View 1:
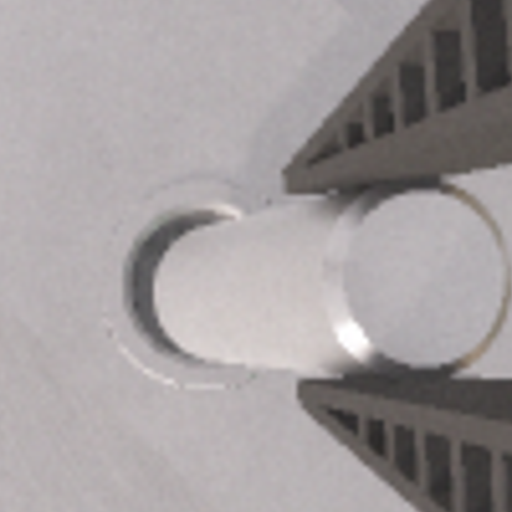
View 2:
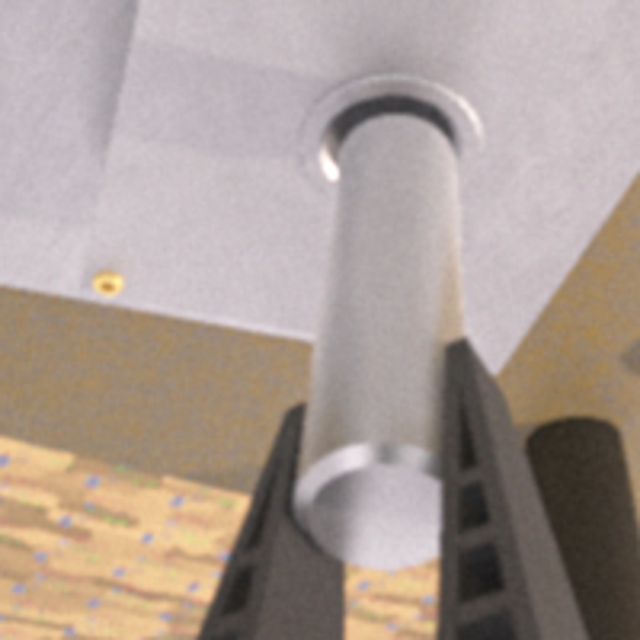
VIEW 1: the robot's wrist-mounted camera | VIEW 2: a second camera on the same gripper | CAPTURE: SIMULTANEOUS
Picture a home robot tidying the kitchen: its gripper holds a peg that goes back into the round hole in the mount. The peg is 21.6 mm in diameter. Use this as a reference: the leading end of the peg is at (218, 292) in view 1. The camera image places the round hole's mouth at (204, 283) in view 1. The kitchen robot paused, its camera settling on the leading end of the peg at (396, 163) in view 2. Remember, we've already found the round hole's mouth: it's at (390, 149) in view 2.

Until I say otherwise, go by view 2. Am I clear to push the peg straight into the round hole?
Not yet. Swing the peg's tail end 3° right and 14° away from the camera, pivoting on its tip. Move the peg 1 mm left and 3 mm away from the camera. Then slide it straight in.
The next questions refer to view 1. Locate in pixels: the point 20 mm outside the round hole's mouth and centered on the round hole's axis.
(205, 273)
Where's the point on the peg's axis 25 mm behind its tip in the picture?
(262, 289)
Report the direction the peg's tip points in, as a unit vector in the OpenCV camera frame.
[-0.24, 0.01, 0.97]
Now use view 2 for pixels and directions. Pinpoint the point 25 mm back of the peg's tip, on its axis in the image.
(394, 239)
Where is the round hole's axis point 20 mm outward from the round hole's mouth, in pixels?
(394, 226)
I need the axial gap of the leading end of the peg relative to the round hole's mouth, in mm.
7
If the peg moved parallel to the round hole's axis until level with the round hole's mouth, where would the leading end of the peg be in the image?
(395, 138)
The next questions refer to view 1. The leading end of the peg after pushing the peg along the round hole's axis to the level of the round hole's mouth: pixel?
(217, 295)
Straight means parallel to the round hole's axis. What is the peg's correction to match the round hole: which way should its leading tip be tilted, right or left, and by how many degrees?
Right, 14 degrees
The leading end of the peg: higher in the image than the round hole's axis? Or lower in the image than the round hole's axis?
lower
